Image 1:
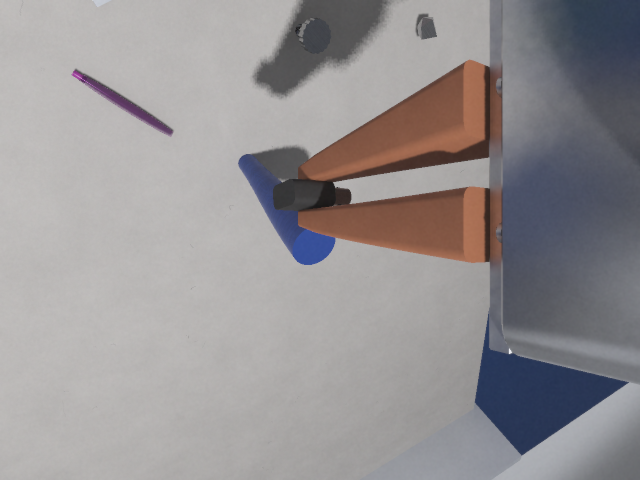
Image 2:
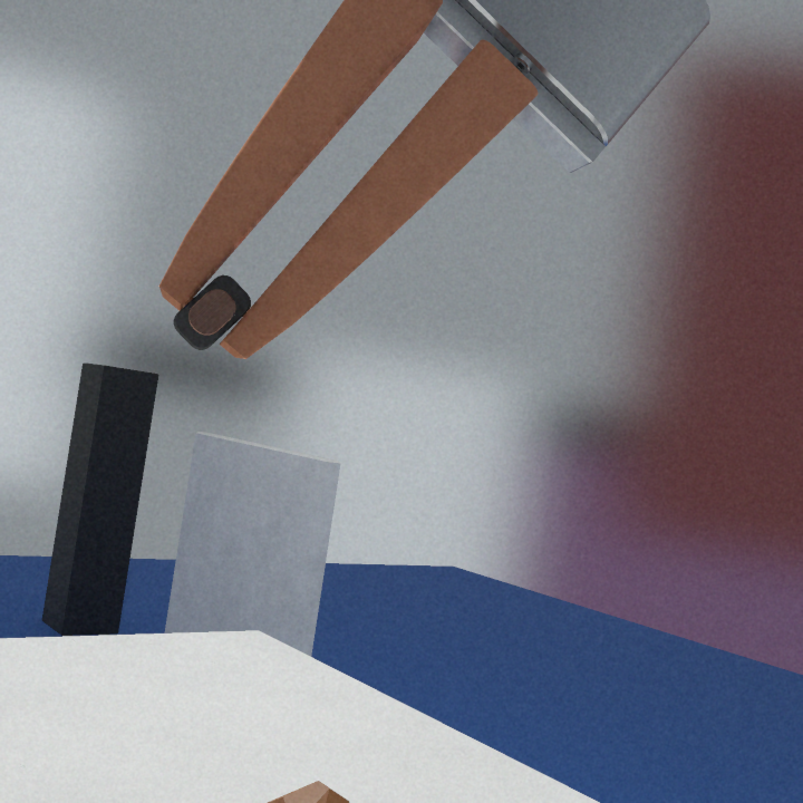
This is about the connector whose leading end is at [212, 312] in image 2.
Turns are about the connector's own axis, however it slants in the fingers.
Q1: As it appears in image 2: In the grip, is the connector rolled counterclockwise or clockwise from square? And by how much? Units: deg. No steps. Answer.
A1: clockwise, 6°
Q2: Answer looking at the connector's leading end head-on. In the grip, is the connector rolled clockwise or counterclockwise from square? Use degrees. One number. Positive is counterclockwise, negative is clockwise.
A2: -6
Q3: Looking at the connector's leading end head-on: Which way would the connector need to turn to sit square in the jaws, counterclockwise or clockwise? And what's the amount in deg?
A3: counterclockwise, 6°
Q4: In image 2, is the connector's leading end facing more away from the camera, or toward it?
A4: toward
